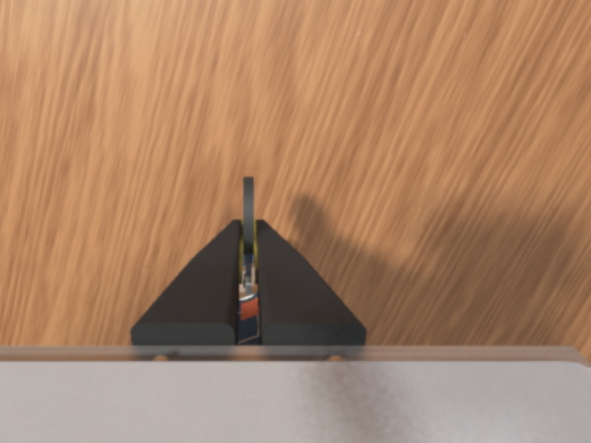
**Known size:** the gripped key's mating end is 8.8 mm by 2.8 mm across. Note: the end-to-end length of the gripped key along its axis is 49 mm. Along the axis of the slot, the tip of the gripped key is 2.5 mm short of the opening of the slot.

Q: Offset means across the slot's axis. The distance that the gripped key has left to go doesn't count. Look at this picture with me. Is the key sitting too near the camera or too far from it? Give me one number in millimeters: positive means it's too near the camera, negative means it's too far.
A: +12.4 mm

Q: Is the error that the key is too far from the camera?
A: No

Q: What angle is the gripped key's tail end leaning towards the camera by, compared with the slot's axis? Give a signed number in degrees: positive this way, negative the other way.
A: 9

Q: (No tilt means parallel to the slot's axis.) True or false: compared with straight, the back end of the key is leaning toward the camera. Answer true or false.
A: true

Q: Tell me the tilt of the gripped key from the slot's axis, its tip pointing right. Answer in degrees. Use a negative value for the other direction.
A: -22

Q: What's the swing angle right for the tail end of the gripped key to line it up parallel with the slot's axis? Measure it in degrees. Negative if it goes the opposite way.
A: -22

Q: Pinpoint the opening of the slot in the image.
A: (247, 279)

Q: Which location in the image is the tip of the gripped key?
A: (248, 292)

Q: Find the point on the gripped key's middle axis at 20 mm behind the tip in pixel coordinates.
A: (248, 249)

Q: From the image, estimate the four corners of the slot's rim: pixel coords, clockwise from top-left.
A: (243, 274), (250, 271), (250, 285), (243, 288)

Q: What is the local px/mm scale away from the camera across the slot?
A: 1.3

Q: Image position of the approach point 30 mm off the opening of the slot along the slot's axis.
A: (218, 222)

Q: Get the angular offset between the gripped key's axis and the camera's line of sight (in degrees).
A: 51

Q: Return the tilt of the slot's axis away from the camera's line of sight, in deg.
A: 57

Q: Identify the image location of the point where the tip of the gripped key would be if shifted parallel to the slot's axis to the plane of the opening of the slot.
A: (251, 297)

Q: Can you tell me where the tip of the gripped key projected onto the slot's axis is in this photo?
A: (244, 275)
